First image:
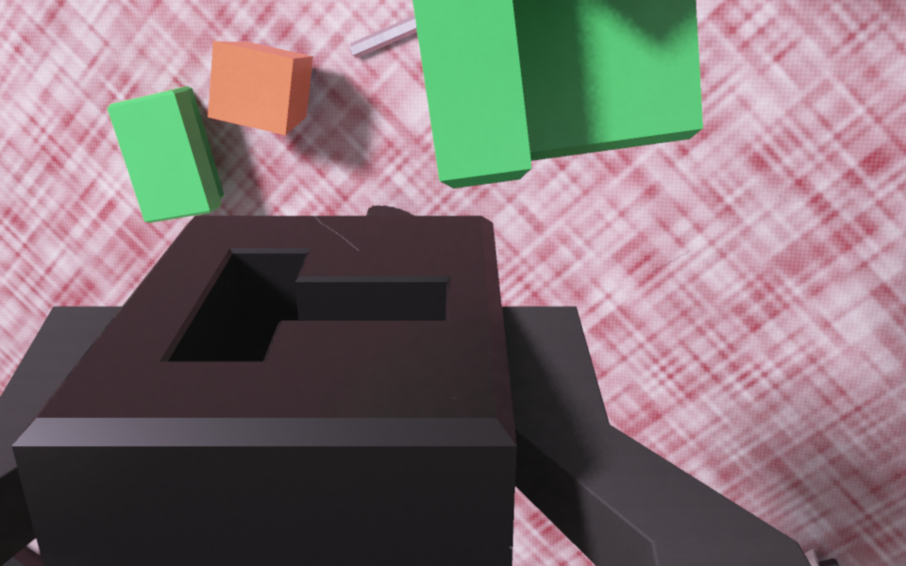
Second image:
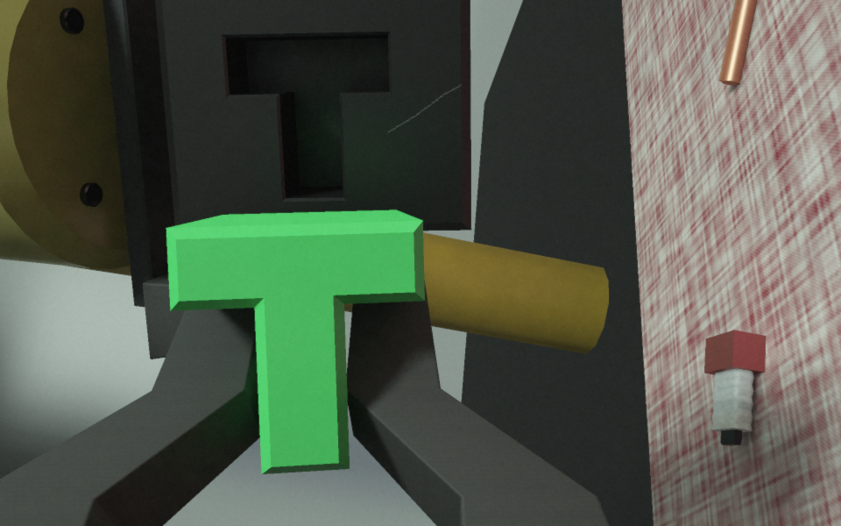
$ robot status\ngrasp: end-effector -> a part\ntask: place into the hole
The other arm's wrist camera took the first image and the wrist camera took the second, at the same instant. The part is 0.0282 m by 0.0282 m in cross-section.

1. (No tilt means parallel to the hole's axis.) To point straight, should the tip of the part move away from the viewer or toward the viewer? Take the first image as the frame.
away
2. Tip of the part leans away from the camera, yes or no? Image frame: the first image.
No
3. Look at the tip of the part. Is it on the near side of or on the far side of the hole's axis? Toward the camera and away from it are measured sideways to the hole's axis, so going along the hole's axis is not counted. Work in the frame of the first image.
far side
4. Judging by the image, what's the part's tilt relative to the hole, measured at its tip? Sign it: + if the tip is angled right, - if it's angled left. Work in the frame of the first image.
7.9°
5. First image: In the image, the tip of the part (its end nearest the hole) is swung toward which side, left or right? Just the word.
right
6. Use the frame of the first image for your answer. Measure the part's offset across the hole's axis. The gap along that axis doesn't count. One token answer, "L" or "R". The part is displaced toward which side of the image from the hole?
R
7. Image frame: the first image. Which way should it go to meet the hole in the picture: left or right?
Left
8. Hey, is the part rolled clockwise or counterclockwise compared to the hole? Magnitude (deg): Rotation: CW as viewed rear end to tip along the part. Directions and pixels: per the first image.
0.0°
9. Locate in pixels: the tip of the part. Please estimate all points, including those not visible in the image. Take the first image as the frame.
[567, 150]
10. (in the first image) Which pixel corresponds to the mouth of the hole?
[324, 297]
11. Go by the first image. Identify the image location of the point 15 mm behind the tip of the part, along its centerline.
[553, 13]
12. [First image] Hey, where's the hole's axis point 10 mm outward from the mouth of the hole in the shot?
[319, 219]
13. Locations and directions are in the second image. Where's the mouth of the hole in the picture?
[310, 119]
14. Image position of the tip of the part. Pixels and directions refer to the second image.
[314, 296]
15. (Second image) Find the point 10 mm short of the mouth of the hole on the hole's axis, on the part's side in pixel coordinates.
[300, 122]
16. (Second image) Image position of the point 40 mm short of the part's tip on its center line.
[303, 342]
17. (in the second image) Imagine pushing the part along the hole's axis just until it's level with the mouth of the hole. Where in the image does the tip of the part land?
[328, 270]
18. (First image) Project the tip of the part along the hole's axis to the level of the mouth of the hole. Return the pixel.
[559, 289]
